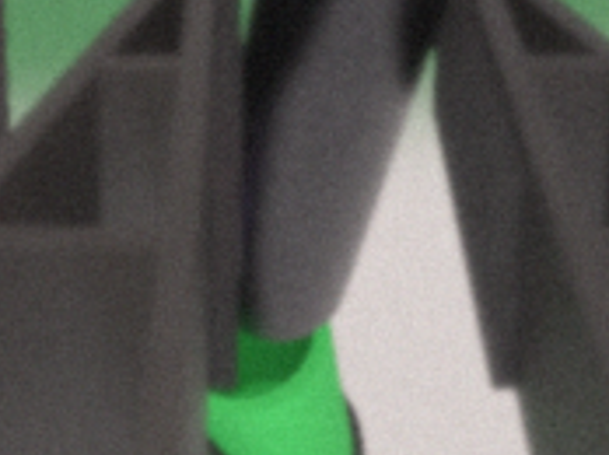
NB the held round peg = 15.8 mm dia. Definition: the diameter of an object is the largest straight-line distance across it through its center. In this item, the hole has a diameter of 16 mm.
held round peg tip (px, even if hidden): [272, 274]
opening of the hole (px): [241, 326]
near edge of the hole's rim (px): [258, 396]
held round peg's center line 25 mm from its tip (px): [301, 167]
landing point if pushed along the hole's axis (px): [279, 304]
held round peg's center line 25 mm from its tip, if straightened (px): [247, 159]

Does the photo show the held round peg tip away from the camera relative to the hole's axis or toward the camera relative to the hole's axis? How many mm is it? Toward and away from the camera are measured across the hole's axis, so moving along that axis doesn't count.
1.3 mm away

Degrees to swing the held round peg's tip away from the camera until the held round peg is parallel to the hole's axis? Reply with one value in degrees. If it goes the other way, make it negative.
-5

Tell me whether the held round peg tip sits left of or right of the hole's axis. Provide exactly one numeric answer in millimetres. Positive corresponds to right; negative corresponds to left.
4.5

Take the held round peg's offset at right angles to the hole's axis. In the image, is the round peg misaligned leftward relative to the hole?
No

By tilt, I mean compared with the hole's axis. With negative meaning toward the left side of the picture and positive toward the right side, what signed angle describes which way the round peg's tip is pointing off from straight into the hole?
-11°
